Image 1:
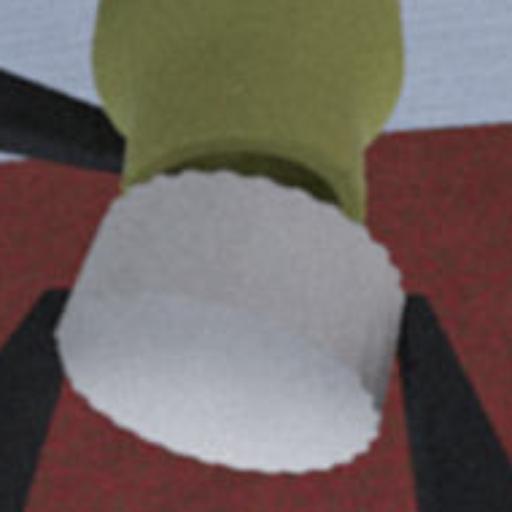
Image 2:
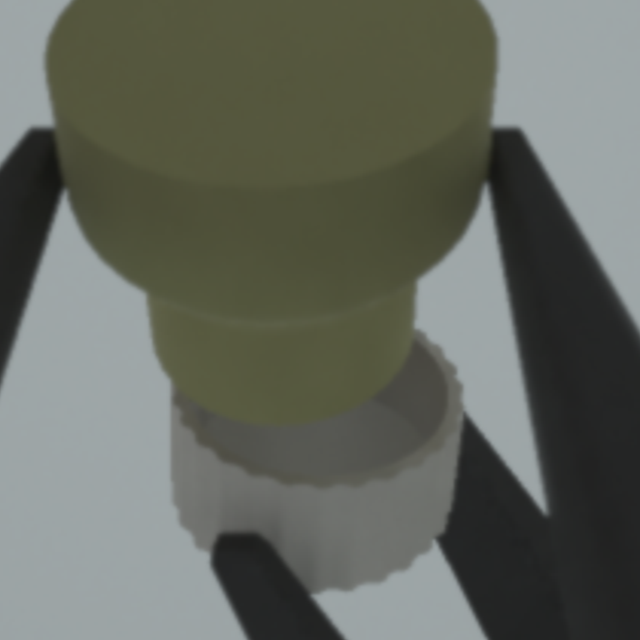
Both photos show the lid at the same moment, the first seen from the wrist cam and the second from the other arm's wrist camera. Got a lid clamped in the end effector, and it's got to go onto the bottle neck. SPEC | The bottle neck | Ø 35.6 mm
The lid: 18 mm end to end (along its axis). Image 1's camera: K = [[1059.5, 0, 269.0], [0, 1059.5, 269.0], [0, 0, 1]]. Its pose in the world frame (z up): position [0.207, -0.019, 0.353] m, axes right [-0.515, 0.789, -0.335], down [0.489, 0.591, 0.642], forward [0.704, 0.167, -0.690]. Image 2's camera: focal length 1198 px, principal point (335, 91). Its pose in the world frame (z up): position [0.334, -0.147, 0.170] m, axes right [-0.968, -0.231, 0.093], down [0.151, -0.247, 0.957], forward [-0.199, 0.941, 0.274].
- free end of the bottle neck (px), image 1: (242, 217)
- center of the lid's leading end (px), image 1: (250, 276)
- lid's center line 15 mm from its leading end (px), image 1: (220, 370)
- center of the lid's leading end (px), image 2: (318, 383)
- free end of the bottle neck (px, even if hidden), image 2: (283, 320)
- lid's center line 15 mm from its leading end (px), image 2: (313, 464)
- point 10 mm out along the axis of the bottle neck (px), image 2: (285, 369)
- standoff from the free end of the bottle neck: 13.3 mm
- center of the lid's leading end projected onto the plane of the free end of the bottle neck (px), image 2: (317, 319)
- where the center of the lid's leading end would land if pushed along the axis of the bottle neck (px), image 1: (252, 198)
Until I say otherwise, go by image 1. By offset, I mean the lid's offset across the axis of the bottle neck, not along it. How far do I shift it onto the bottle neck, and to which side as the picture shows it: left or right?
1.4 mm to the left
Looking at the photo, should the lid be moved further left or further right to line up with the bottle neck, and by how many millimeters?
Further left, 1.4 mm
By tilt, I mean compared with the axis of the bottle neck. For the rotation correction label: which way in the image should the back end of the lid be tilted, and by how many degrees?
Right, 13°
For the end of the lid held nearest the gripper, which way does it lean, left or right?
left
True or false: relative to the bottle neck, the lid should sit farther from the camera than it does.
True
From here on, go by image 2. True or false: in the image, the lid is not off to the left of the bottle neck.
True
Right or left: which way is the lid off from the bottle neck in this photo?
It's off to the right.
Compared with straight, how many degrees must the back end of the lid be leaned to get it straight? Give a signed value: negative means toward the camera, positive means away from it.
+12°
